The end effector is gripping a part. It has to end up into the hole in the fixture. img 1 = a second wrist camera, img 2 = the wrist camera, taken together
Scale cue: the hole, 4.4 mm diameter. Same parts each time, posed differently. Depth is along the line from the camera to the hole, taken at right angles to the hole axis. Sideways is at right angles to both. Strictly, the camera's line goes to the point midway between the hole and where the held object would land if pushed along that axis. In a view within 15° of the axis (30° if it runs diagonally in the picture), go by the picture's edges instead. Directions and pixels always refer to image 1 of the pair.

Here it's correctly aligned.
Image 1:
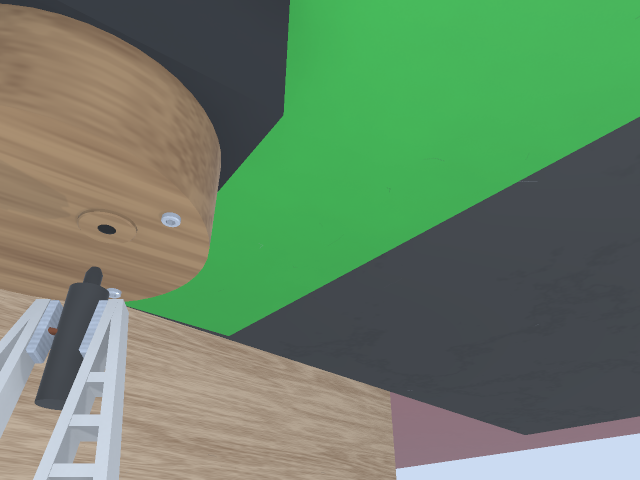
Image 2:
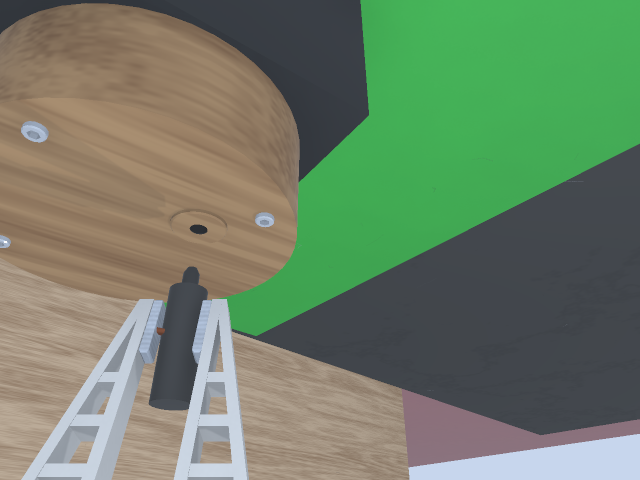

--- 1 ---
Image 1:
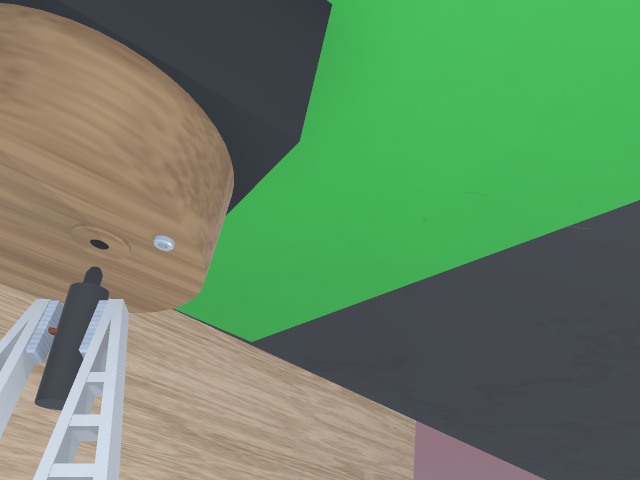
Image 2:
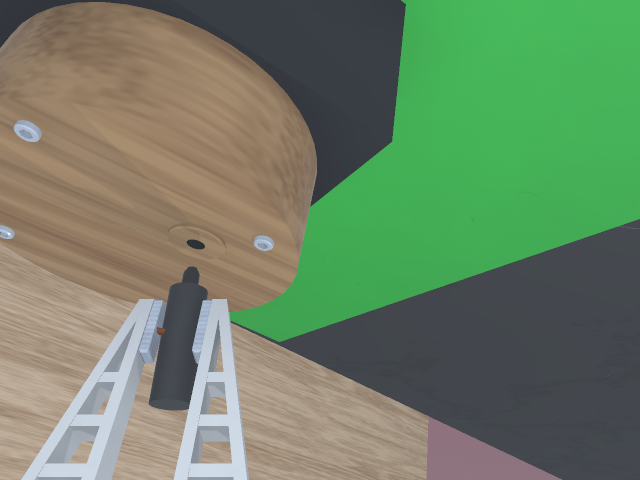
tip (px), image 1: x=95, y=268
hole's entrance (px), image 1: x=99, y=244
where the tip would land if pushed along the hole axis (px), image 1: x=103, y=251

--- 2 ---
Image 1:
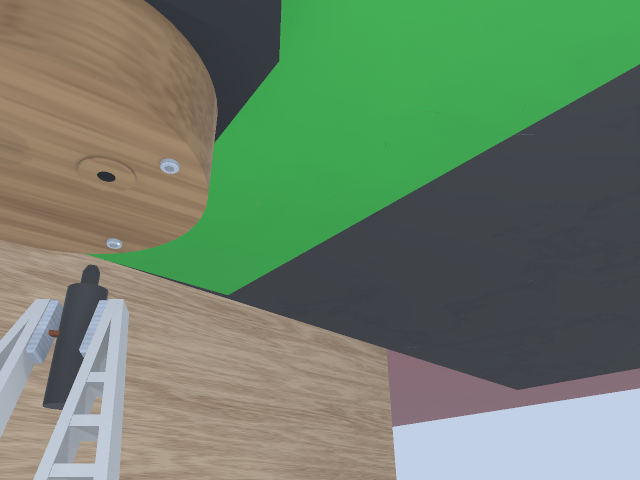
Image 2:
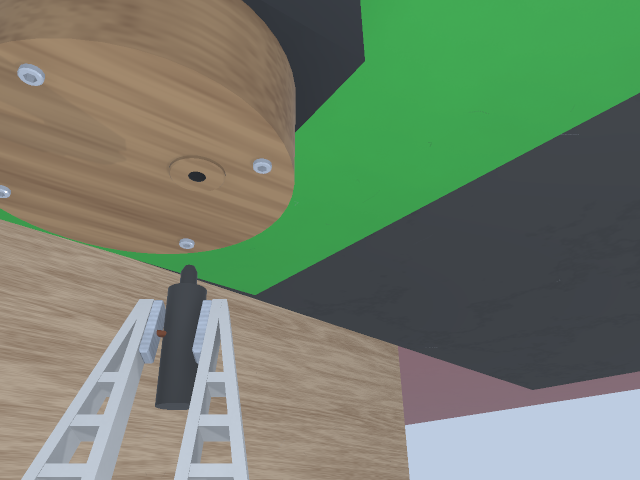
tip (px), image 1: x=92, y=266
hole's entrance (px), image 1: x=106, y=176
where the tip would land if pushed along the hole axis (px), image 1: x=111, y=184

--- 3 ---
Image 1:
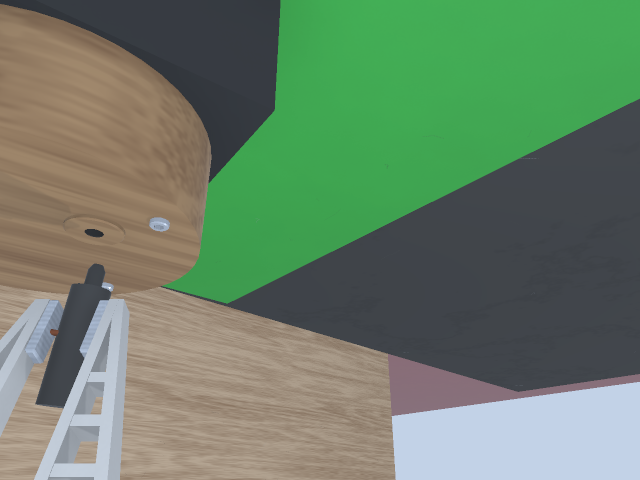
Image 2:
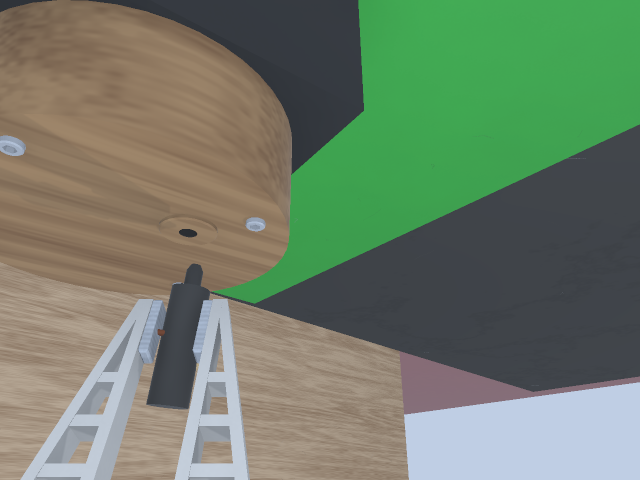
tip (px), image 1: x=98, y=265
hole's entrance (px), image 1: x=94, y=233
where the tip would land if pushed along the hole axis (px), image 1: x=106, y=232

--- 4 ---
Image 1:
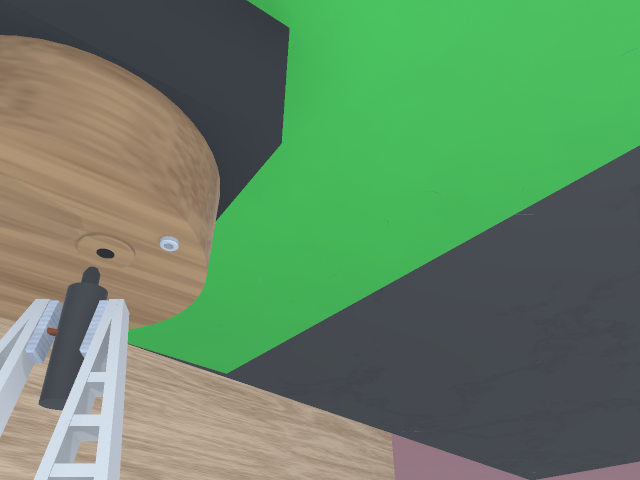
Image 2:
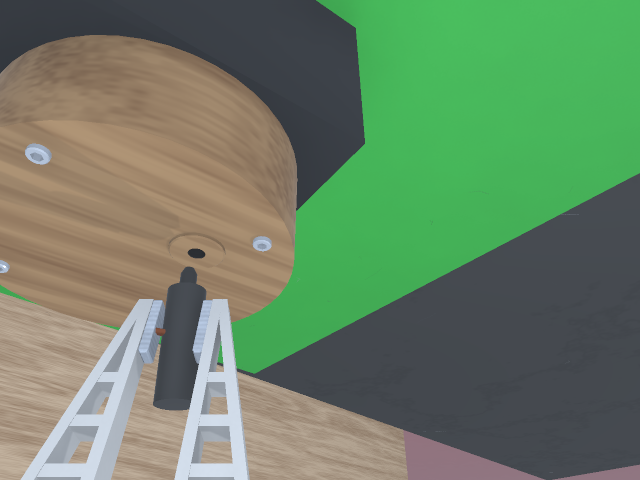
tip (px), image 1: x=93, y=269
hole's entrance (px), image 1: x=105, y=253
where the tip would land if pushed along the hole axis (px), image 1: x=100, y=245

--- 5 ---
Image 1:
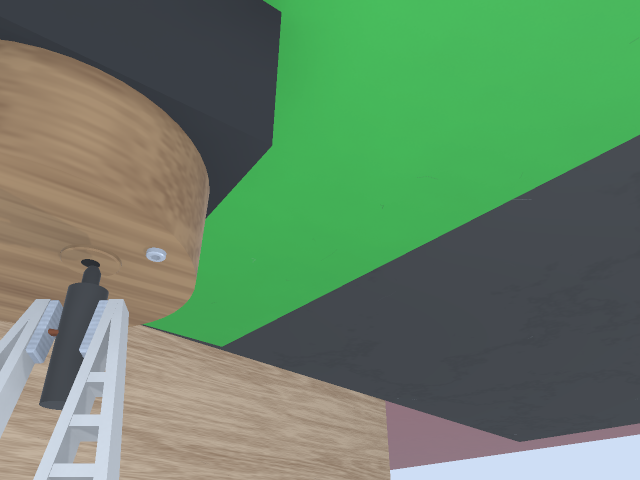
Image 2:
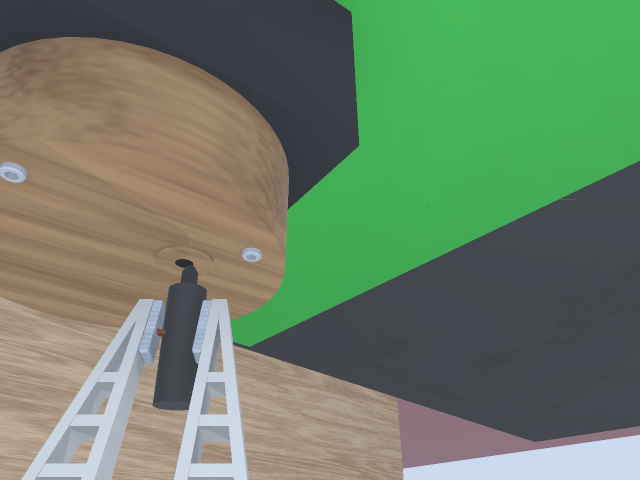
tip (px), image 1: x=93, y=267
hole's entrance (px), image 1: x=90, y=263
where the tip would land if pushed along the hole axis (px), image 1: x=96, y=257
